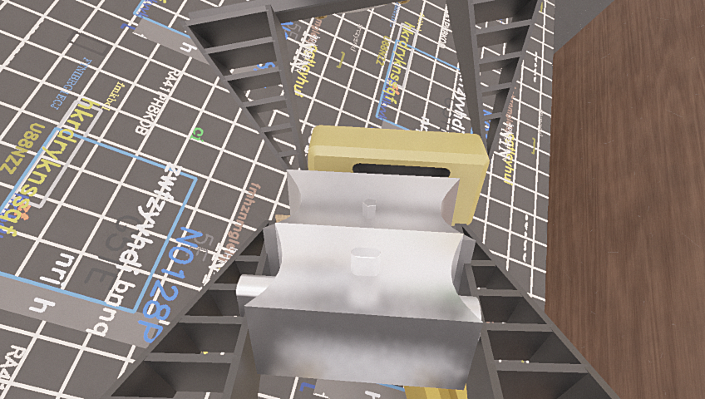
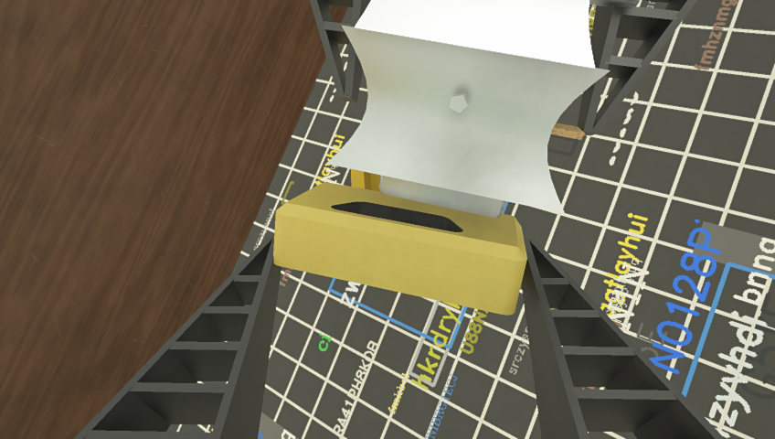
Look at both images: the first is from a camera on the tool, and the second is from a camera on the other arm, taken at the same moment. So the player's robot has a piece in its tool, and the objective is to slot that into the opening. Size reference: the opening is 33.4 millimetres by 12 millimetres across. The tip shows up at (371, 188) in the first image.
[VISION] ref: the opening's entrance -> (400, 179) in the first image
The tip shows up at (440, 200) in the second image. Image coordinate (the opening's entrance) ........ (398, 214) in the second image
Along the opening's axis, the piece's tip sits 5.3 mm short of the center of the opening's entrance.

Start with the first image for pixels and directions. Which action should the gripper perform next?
Tilt the piece's back end 5° to the far side, pivoting on its tip. Shift the piece 9.7 mm right. Then push it straight in.
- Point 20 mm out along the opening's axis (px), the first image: (403, 218)
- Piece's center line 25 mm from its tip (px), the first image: (368, 235)
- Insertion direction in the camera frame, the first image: [0.04, -0.63, 0.77]
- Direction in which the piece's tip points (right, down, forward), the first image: [0.08, -0.56, 0.82]
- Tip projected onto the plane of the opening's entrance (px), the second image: (436, 221)
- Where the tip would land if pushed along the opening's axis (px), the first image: (371, 179)
